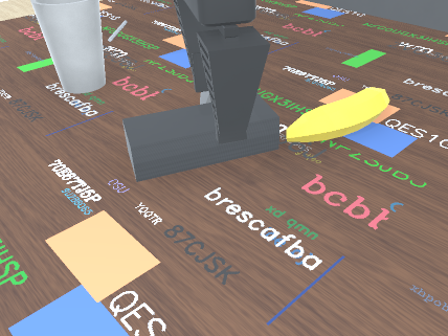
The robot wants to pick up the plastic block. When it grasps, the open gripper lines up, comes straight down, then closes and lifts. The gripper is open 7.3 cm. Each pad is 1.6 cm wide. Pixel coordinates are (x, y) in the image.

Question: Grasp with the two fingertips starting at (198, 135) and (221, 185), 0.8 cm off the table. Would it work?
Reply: No
